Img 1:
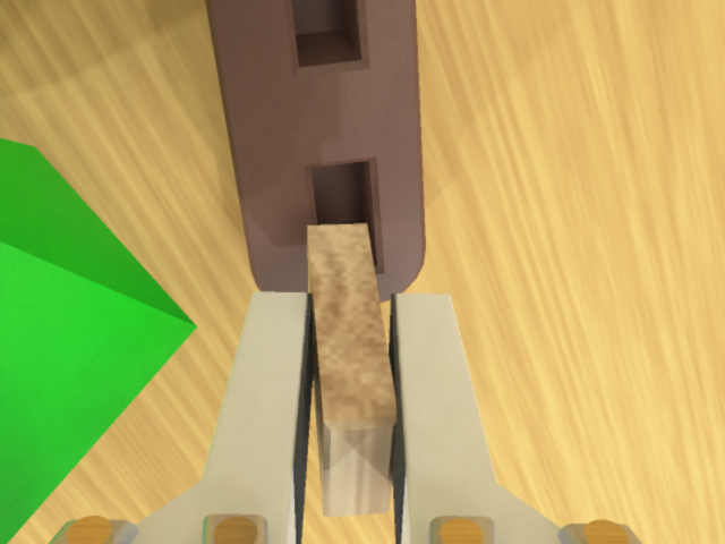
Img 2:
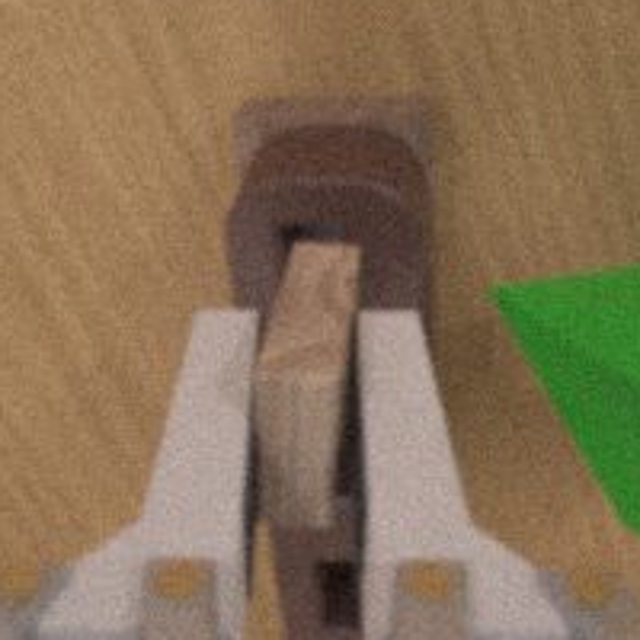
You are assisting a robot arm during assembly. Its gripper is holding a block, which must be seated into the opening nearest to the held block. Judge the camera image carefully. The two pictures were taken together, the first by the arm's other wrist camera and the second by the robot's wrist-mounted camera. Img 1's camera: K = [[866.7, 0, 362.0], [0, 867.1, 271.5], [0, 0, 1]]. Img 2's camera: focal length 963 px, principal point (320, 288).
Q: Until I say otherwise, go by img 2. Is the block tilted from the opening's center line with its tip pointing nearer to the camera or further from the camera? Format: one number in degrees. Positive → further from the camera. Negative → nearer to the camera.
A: 10
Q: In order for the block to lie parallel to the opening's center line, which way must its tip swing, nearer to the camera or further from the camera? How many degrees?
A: 10° nearer
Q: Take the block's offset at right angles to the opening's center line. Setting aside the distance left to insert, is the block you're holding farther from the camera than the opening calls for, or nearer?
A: Nearer
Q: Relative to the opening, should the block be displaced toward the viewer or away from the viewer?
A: Away from the viewer
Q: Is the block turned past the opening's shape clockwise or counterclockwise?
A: clockwise
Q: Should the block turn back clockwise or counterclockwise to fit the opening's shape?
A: counterclockwise
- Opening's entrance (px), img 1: (346, 221)
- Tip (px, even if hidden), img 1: (335, 270)
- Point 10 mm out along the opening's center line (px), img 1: (352, 249)
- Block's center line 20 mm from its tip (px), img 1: (345, 354)
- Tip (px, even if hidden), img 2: (325, 305)
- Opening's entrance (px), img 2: (314, 284)
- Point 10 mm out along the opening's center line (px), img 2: (306, 318)
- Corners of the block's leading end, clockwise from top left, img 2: (301, 246), (353, 249), (347, 362), (298, 359)
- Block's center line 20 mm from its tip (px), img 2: (312, 365)
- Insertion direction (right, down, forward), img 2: [0.12, -0.55, 0.83]
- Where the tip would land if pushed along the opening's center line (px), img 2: (332, 269)
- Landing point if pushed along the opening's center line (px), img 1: (329, 239)
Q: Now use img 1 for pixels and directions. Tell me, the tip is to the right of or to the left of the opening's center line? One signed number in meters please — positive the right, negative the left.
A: -0.0036
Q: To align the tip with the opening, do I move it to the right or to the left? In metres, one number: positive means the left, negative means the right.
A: -0.0036
